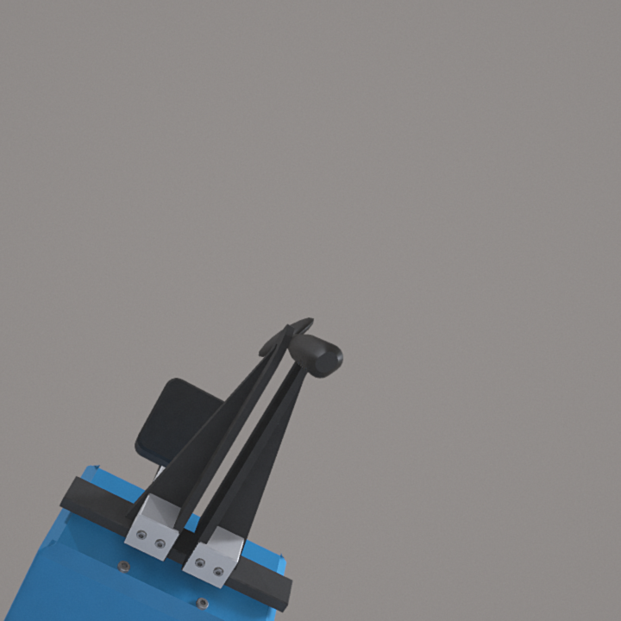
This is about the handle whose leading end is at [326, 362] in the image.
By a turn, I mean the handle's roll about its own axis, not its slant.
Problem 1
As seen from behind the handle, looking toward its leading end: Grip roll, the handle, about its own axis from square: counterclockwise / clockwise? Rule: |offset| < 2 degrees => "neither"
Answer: counterclockwise
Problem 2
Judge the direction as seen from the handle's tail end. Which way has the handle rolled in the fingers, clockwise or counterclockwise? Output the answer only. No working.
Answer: counterclockwise
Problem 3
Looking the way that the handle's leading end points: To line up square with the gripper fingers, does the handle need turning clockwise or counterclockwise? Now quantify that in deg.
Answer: clockwise, 28.4 degrees
